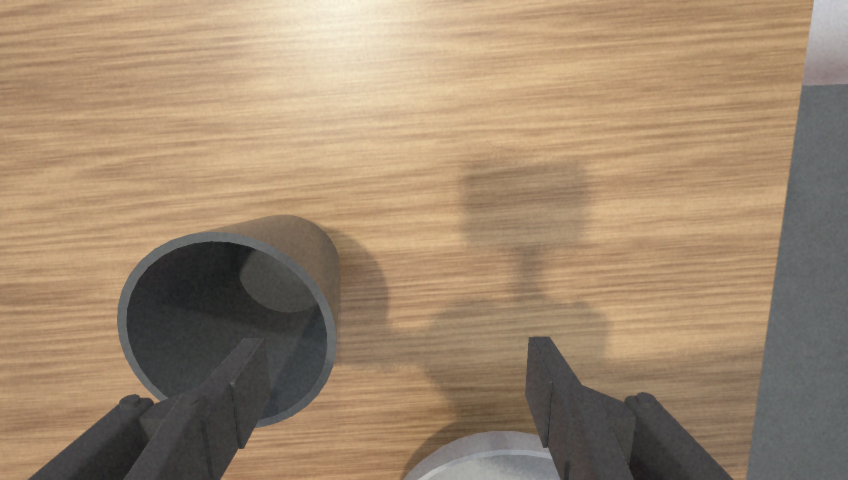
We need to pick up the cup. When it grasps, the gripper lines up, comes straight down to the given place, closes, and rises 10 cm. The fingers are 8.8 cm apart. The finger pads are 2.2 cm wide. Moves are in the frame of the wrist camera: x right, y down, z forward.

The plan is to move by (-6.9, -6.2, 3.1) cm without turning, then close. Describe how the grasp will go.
A finger catches its edge, and pushes it aside.

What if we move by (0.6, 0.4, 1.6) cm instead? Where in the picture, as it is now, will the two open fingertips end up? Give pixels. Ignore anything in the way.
(298, 367) and (533, 366)

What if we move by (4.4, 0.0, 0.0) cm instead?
(396, 367) and (654, 366)

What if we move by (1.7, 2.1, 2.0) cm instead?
(329, 407) and (558, 406)

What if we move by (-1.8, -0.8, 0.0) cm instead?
(215, 342) and (472, 341)

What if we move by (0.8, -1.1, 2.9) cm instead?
(312, 320) and (530, 319)

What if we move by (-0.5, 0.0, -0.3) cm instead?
(250, 369) and (513, 368)

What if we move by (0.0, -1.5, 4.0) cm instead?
(299, 305) and (506, 304)

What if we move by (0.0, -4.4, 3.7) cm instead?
(297, 237) and (507, 236)
